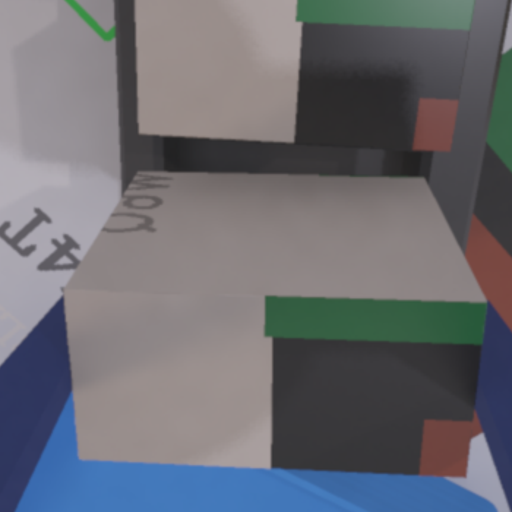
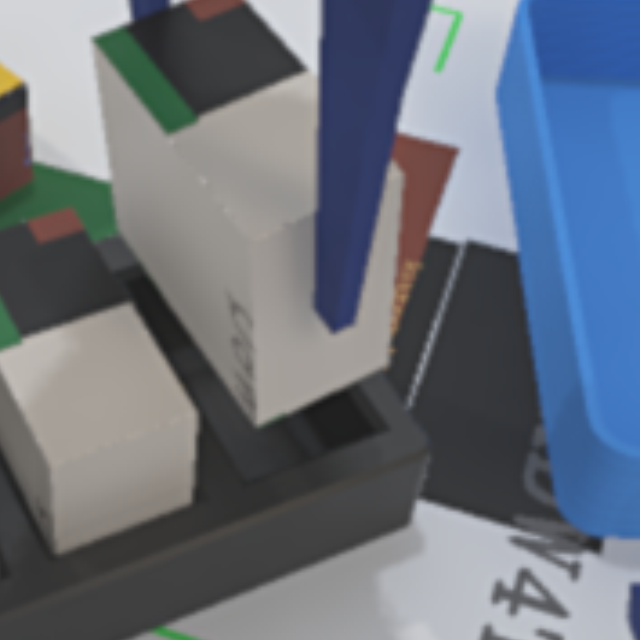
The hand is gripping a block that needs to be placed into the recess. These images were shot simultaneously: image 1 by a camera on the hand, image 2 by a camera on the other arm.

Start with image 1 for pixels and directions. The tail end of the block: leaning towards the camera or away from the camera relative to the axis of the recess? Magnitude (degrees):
6° towards

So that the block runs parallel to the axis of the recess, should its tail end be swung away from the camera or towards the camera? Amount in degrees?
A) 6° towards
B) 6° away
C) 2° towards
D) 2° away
B

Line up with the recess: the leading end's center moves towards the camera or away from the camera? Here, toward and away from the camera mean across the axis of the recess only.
away

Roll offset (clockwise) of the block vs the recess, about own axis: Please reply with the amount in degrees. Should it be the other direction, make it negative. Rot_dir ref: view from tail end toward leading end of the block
-2
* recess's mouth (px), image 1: [287, 206]
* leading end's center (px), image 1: [277, 239]
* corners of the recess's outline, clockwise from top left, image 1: [161, 140], [423, 155], [406, 270], [163, 253]
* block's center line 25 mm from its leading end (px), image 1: [274, 296]
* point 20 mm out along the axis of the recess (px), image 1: [285, 250]
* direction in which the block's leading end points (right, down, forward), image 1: [0.08, -0.33, 0.94]
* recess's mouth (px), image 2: [245, 347]
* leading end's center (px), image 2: [247, 295]
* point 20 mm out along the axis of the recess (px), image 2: [252, 283]
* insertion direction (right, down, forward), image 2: [-0.02, 0.63, 0.78]
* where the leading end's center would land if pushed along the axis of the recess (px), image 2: [241, 356]
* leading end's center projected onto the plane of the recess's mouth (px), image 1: [280, 199]
